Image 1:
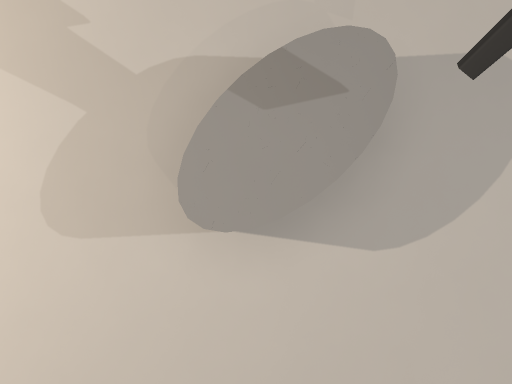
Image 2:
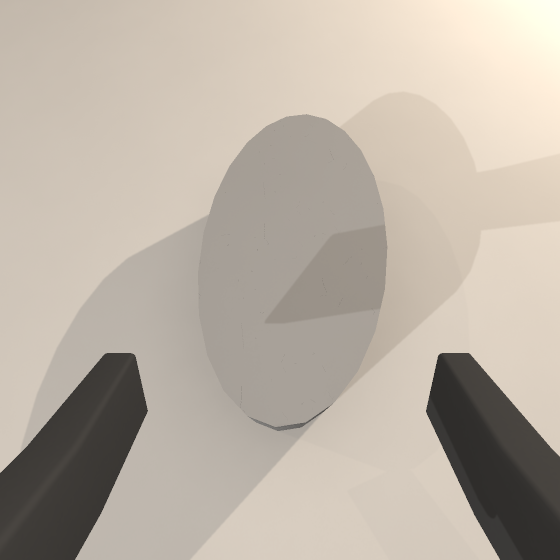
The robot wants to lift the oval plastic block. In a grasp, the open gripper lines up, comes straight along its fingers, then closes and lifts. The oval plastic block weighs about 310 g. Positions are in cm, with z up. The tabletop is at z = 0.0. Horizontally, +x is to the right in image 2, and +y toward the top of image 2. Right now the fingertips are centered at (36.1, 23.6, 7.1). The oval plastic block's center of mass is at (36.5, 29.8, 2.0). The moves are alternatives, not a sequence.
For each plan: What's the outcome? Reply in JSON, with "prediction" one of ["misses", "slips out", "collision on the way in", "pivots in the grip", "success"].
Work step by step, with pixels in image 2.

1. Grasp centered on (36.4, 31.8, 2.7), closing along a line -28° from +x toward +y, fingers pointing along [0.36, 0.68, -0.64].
Open fingertips: (222, 188) and (367, 251)
Their height above the table: 2.7 cm
Way in: a finger hits the oval plastic block at (345, 300).
Answer: {"prediction": "collision on the way in"}

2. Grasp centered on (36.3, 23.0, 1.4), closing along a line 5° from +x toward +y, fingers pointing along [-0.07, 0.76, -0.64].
Open fingertips: (197, 429) and (386, 410)
Their height above the table: 1.4 cm
Way in: clear.
The fingers overlap it by 1.2 cm from their tips.
They meet a corner or a slope.
That's too steep for friction to hold.
Answer: {"prediction": "slips out"}
